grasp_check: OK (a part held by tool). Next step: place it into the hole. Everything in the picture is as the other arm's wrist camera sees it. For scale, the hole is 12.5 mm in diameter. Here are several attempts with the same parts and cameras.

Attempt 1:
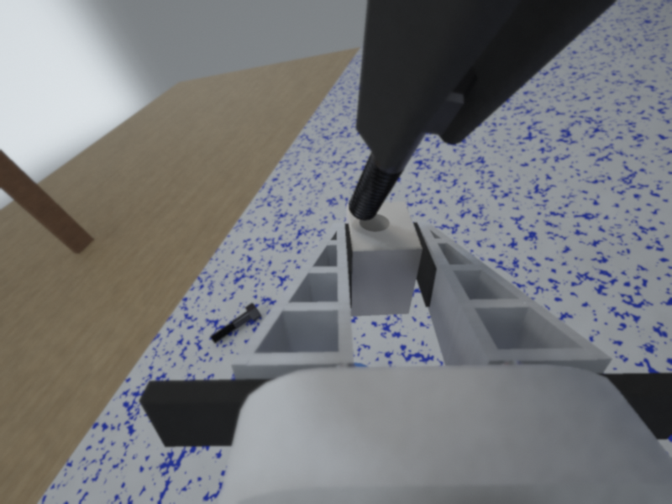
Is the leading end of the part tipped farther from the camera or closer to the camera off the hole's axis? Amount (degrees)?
22 degrees farther
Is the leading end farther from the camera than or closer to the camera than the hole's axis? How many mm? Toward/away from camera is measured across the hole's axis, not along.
3 mm closer
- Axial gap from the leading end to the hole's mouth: 9 mm

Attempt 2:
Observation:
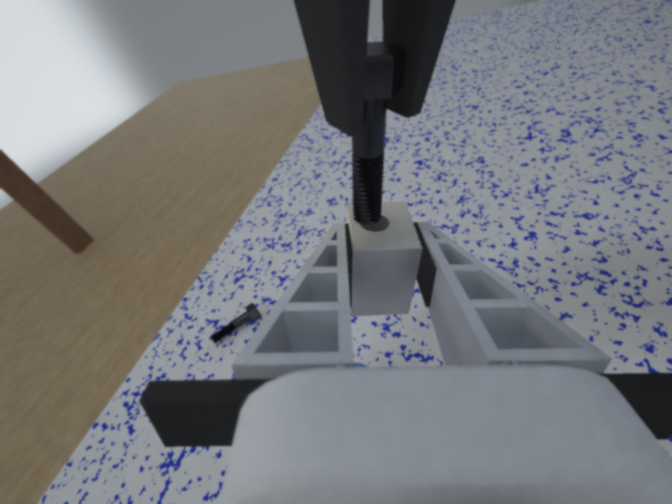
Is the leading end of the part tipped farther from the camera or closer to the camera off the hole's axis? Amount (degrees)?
2 degrees farther
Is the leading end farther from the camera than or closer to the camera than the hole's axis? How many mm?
3 mm farther
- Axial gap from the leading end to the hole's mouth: 0 mm

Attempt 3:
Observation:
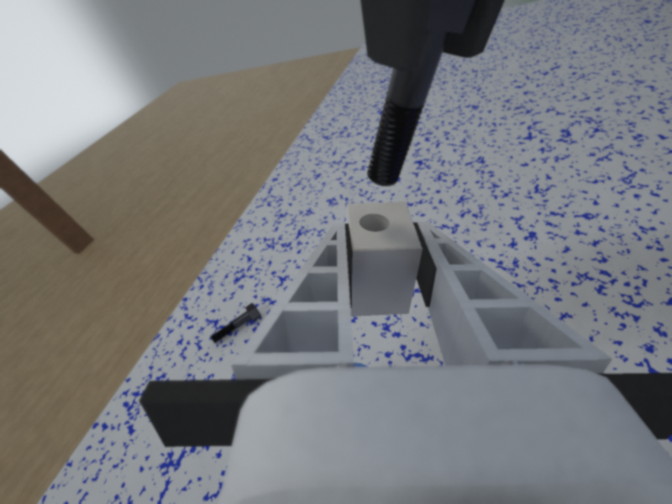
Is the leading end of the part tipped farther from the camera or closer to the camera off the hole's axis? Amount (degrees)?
9 degrees farther
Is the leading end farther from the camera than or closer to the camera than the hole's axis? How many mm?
2 mm closer
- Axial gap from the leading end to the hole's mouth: 22 mm

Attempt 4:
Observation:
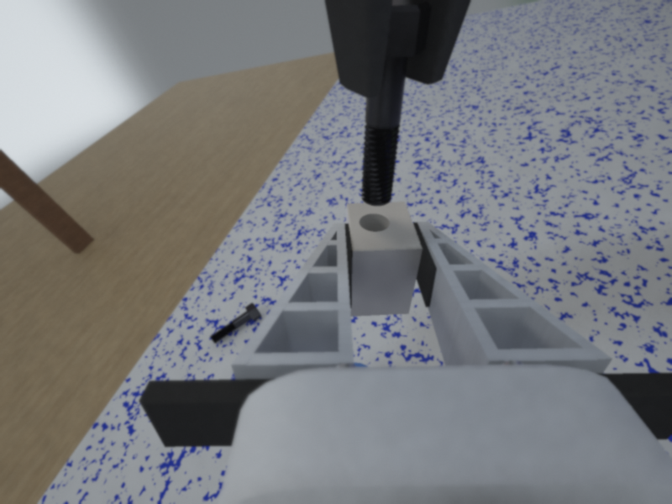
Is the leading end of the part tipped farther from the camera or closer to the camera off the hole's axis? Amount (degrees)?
0 degrees
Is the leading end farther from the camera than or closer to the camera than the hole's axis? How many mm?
0 mm
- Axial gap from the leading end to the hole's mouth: 11 mm

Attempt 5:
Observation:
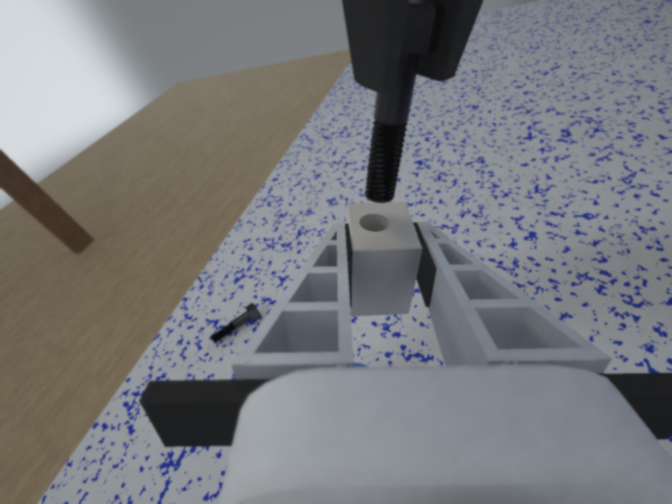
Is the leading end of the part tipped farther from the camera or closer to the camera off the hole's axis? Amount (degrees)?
2 degrees closer
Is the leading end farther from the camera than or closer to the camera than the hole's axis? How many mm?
2 mm farther
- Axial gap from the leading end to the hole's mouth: 11 mm

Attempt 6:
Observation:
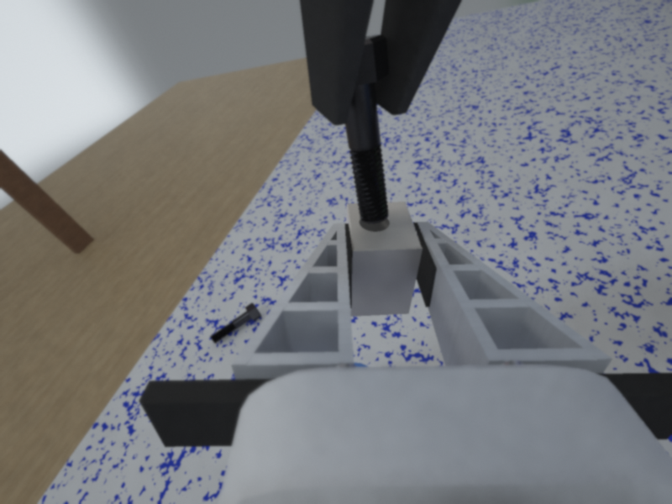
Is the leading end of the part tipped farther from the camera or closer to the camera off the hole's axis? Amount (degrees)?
6 degrees closer
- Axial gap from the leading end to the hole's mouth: 3 mm

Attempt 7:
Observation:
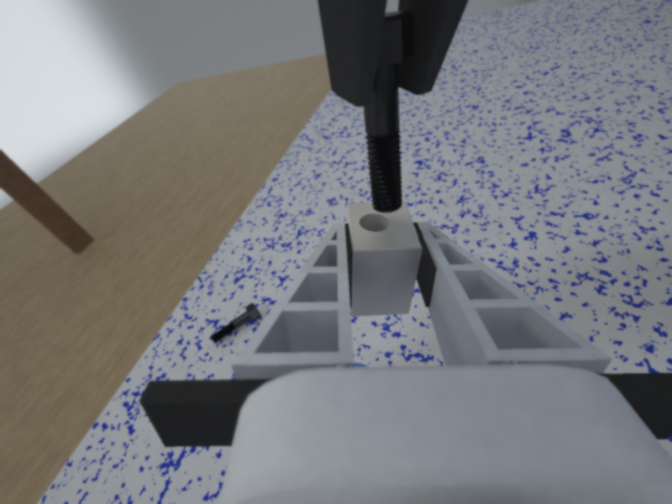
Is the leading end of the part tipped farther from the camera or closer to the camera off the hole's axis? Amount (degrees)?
3 degrees closer
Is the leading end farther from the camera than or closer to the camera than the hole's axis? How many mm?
0 mm
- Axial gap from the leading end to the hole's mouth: 9 mm

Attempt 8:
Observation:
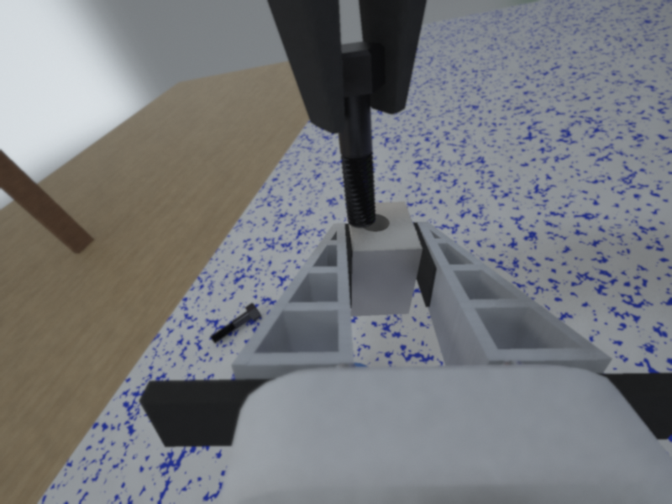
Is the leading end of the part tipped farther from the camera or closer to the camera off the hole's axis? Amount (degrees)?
2 degrees closer
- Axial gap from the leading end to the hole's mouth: 1 mm
